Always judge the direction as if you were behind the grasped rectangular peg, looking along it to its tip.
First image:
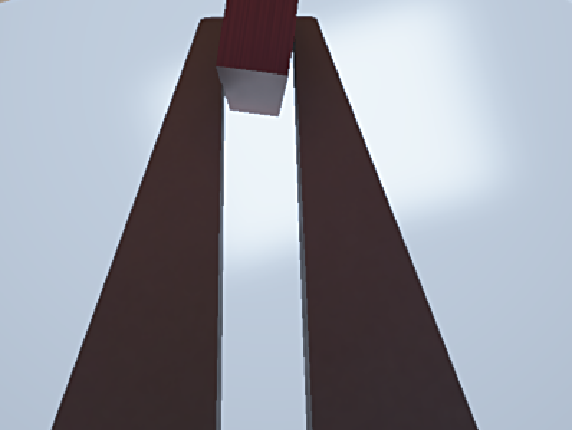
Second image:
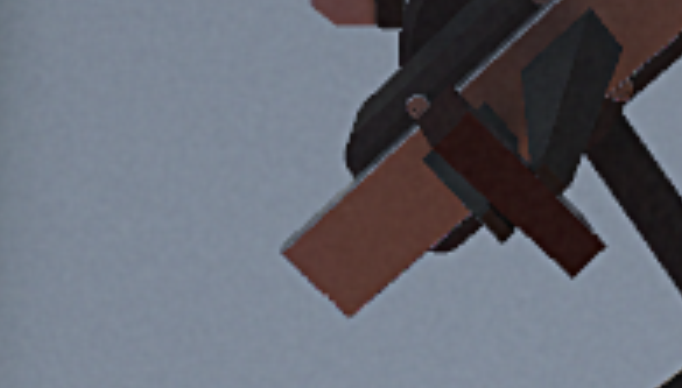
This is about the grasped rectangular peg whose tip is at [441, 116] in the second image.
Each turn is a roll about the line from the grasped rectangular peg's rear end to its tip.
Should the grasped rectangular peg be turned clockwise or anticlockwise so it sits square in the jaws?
Anticlockwise
